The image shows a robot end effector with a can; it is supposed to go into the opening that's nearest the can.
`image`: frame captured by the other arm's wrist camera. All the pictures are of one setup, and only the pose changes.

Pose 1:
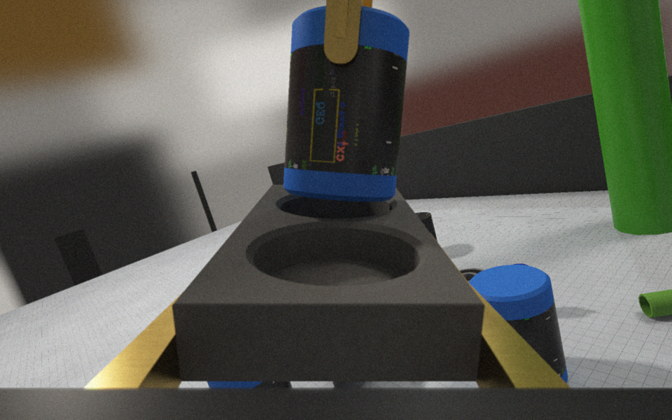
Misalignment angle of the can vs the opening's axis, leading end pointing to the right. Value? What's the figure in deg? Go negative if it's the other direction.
-4

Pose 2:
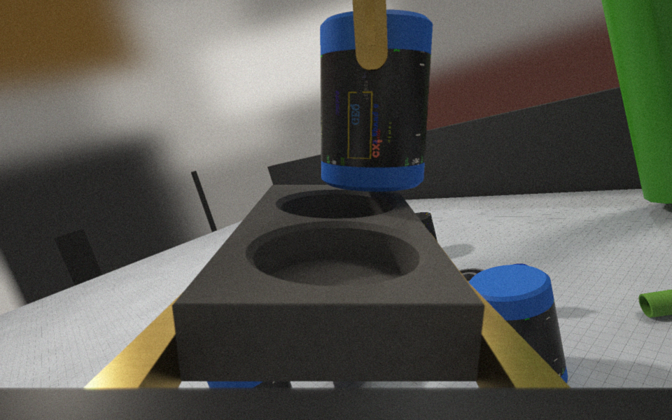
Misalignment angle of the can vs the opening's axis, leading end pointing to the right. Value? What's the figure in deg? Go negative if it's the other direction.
0

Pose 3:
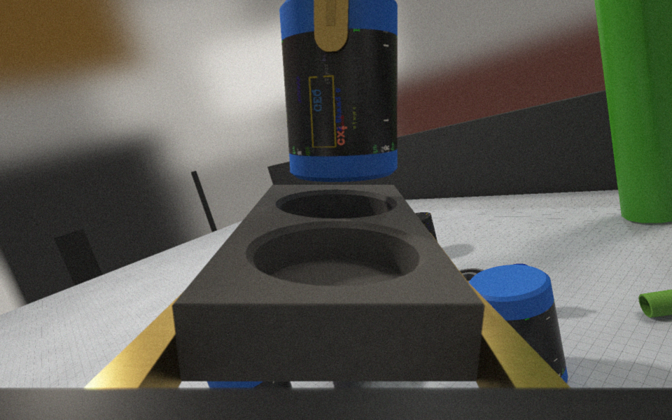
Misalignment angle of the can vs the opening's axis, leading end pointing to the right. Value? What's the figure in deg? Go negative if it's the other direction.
2

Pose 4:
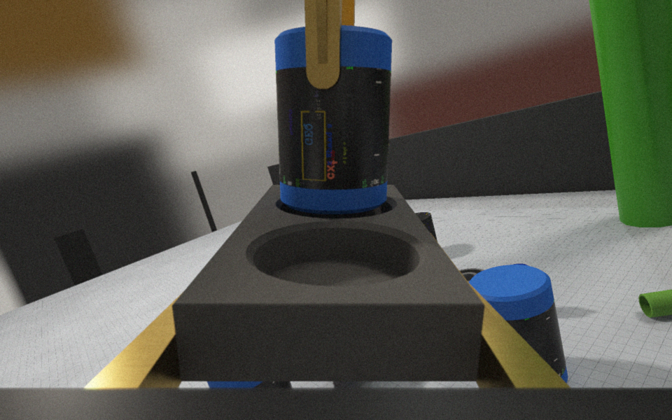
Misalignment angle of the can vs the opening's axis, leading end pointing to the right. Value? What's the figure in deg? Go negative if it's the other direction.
0

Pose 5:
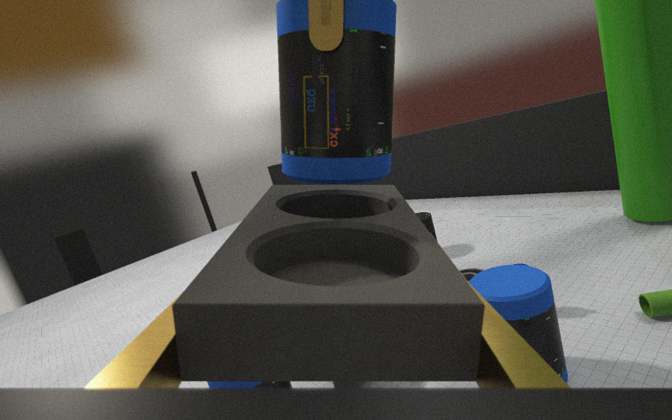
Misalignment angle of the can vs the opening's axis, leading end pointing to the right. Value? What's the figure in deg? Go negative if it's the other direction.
0
